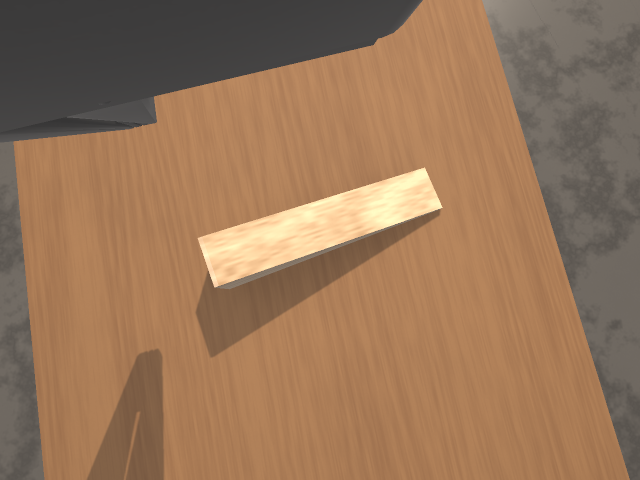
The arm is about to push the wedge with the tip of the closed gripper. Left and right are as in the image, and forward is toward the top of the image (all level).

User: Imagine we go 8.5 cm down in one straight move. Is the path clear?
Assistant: No
